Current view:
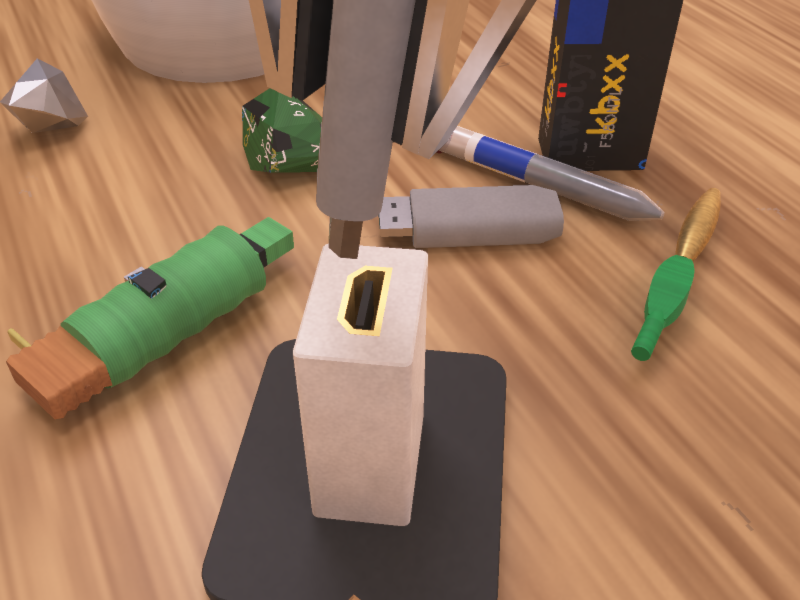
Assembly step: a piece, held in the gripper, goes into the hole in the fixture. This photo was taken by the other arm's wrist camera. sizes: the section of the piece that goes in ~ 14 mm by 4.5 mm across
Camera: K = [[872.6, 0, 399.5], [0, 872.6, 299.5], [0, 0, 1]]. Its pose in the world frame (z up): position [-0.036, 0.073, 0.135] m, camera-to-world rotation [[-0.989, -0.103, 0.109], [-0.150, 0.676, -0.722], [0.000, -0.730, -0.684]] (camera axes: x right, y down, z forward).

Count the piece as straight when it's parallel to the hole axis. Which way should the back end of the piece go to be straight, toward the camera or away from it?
Away from the camera, by 2°.

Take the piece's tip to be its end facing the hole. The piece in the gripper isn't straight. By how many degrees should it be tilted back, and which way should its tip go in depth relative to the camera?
2°, tip toward the camera

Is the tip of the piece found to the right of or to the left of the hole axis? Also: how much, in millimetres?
left, 2.9 mm

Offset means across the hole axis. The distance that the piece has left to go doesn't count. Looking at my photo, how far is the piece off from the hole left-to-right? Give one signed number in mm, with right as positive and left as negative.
-2.9 mm

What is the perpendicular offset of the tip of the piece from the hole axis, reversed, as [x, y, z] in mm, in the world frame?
[-2.9, -0.6, 0.0]

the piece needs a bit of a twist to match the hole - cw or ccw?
cw

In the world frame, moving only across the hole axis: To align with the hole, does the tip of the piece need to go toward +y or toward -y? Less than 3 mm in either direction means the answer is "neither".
neither

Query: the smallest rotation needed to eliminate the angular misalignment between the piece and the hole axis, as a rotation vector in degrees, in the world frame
[0, 8, 0]

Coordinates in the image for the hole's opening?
(364, 298)

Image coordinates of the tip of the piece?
(343, 229)

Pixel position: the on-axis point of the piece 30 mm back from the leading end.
(365, 59)

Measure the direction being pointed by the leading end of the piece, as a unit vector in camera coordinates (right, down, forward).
[-0.14, 0.70, 0.70]

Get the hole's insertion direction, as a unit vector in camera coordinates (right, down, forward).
[0.00, 0.73, 0.68]

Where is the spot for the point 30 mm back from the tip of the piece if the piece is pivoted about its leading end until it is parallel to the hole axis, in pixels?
(333, 53)

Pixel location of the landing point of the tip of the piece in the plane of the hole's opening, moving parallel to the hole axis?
(347, 299)

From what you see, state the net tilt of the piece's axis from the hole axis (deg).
8°
